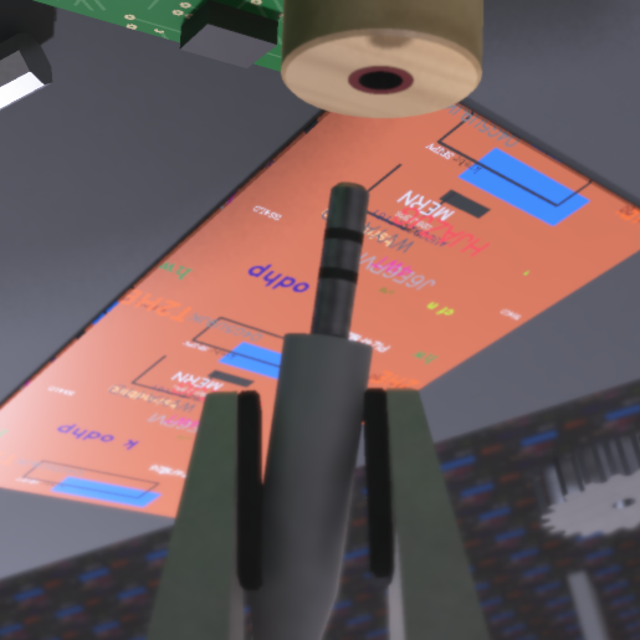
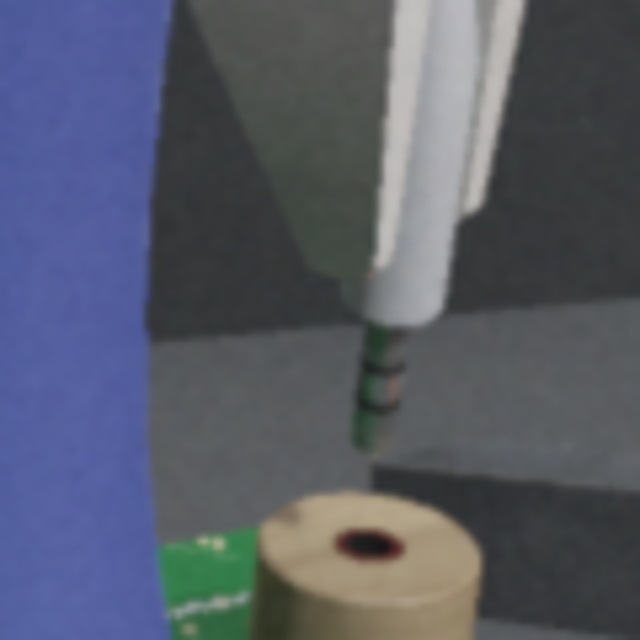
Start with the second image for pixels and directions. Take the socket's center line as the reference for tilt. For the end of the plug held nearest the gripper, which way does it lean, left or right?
right

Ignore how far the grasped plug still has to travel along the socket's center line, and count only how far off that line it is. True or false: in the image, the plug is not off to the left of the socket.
False

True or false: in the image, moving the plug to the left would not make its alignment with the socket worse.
False

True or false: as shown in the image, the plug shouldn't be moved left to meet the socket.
True

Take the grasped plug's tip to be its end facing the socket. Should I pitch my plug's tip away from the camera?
No.

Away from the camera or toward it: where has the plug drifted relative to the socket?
Toward it

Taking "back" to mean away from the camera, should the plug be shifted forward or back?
back
